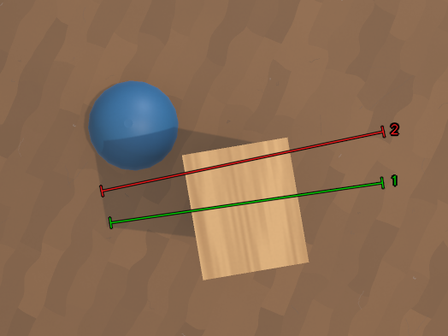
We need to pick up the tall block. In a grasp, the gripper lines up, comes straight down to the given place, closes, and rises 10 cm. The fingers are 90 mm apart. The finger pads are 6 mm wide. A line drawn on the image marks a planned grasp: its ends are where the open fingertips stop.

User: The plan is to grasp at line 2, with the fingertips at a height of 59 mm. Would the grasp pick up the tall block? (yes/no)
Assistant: yes
